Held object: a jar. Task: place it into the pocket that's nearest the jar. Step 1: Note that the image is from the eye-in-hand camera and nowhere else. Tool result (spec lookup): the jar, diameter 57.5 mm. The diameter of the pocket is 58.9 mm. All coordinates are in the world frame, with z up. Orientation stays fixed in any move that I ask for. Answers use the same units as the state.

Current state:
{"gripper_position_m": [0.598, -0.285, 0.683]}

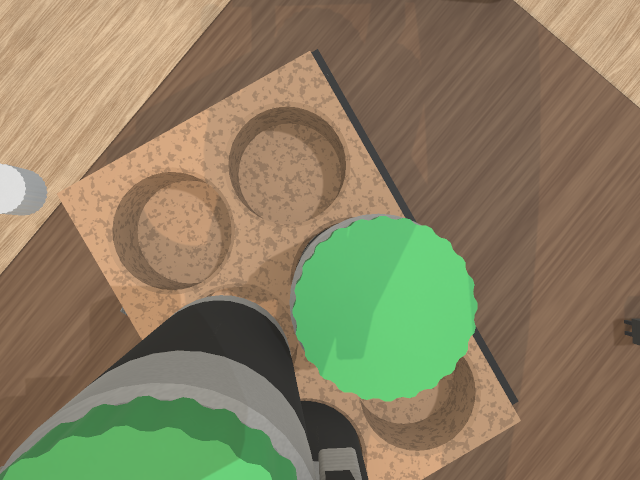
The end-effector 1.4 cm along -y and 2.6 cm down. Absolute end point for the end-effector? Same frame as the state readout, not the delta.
[0.598, -0.299, 0.657]
